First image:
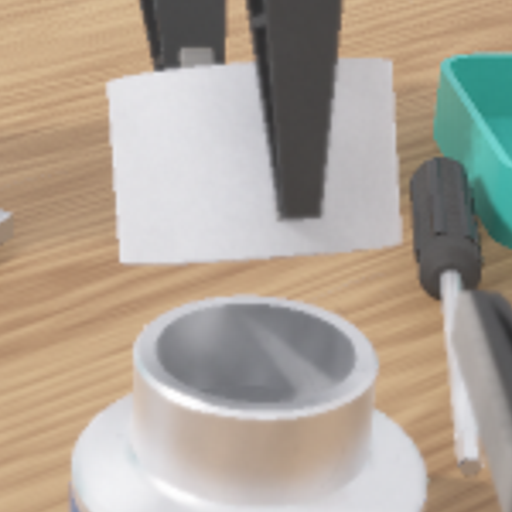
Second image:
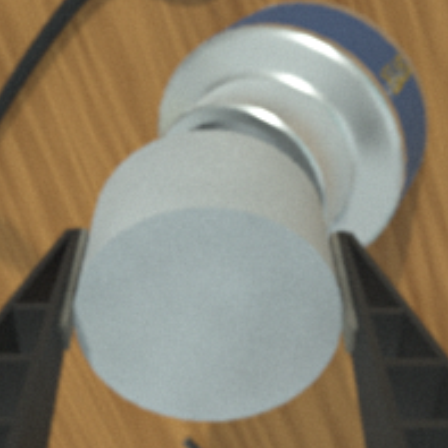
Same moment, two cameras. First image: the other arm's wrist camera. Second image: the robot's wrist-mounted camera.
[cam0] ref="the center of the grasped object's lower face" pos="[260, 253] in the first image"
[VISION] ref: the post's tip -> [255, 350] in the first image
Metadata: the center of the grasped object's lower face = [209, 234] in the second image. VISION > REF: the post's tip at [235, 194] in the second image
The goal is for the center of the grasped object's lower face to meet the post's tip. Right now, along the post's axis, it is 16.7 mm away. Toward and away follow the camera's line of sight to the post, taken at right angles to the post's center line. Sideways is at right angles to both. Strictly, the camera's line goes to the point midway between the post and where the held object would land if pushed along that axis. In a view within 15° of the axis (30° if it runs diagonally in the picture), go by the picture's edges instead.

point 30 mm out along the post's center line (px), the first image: [265, 182]
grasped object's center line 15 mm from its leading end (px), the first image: [254, 159]
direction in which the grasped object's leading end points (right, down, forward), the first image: [0.07, 0.99, 0.11]
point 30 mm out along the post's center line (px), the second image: [168, 262]
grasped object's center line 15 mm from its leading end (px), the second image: [208, 278]
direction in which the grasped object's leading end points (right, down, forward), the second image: [-0.02, -0.56, 0.83]
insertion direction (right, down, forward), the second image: [0.41, -0.49, 0.77]
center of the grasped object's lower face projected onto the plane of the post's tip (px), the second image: [243, 198]
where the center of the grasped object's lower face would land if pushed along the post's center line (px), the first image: [254, 344]

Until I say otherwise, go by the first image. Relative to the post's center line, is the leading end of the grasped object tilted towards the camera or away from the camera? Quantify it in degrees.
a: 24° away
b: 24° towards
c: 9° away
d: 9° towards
b

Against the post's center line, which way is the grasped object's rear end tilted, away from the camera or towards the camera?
away

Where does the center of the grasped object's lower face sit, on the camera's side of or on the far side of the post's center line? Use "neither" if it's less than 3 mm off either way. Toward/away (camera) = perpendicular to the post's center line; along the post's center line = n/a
neither

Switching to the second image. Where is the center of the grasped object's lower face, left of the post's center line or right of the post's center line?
right
